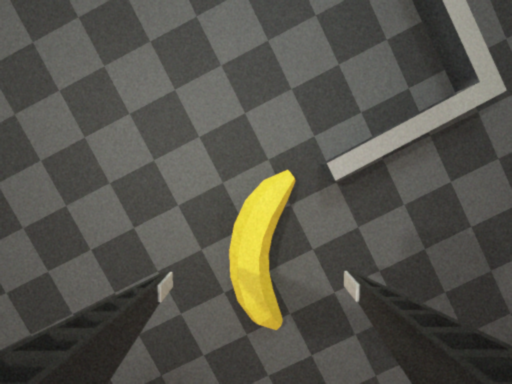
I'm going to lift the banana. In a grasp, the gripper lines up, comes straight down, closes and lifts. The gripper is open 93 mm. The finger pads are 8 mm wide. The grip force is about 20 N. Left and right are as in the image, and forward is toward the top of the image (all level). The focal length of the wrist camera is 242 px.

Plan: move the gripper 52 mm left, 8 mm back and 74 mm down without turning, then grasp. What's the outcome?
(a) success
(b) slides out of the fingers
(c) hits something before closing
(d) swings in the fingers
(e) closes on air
c

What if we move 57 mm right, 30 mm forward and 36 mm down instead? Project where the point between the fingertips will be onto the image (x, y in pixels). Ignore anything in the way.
[342, 213]

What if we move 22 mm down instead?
[258, 263]

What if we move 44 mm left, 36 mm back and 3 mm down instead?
[180, 338]

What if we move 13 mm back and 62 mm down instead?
[257, 261]

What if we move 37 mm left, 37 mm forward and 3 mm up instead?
[187, 211]

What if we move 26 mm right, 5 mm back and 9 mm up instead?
[310, 295]

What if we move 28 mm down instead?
[258, 260]
